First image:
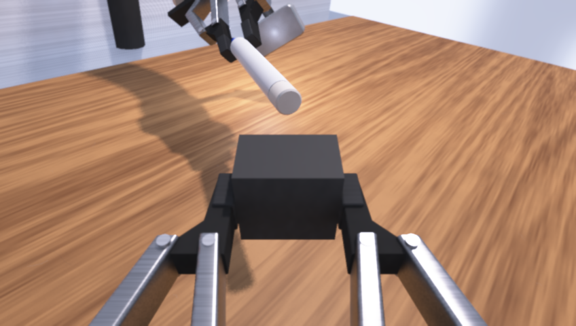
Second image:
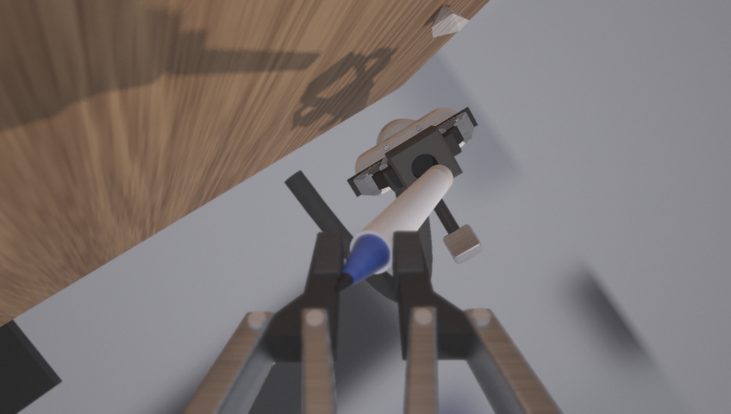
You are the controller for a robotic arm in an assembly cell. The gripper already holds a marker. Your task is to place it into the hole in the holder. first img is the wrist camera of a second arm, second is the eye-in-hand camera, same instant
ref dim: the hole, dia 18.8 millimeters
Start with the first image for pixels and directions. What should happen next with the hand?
Tilt the marker's tail end 21 deg right and 7 deg towards the camera, pivoting on its leading end. Shift the marker 2 mm left. Then guide it straight in.
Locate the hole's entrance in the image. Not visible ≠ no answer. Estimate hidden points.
[286, 162]
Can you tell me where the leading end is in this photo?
[289, 102]
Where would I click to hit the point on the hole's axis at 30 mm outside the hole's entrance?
[286, 123]
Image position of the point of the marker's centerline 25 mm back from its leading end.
[274, 86]
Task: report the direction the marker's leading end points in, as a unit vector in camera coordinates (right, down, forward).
[0.35, 0.54, -0.77]
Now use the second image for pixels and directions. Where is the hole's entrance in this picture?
[424, 167]
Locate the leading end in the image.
[439, 177]
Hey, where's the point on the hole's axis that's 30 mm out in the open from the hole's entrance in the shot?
[431, 173]
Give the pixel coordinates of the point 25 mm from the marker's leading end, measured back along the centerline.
[429, 188]
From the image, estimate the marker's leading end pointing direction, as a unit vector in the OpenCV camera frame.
[0.36, -0.29, 0.89]
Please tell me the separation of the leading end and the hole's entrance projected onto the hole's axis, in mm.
49
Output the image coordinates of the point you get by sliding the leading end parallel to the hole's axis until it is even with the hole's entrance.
[427, 167]
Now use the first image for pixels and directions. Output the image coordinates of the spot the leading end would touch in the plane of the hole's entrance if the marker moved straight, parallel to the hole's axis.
[289, 160]
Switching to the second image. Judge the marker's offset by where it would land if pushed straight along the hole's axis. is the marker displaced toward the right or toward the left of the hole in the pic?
toward the right
